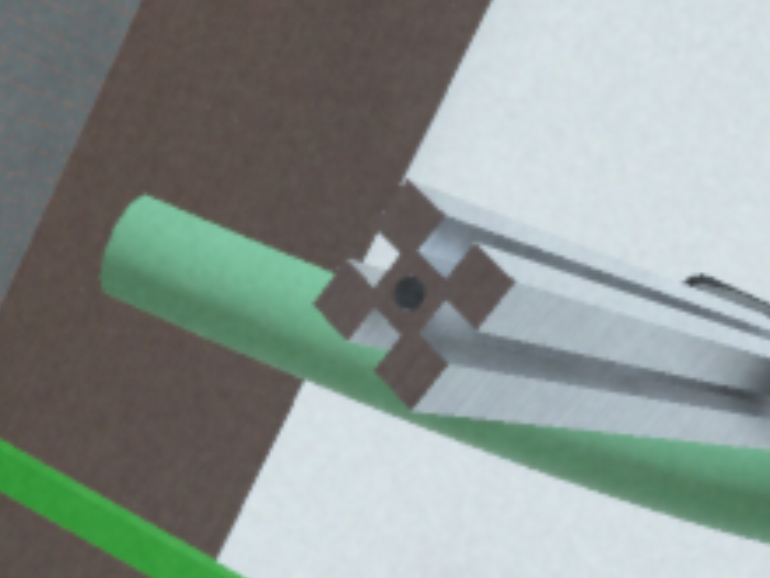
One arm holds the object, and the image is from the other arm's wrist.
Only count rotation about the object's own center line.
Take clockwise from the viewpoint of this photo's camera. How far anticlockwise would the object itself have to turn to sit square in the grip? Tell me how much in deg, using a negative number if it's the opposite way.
15.7
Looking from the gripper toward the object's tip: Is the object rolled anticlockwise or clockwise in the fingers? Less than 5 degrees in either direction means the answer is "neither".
Anticlockwise
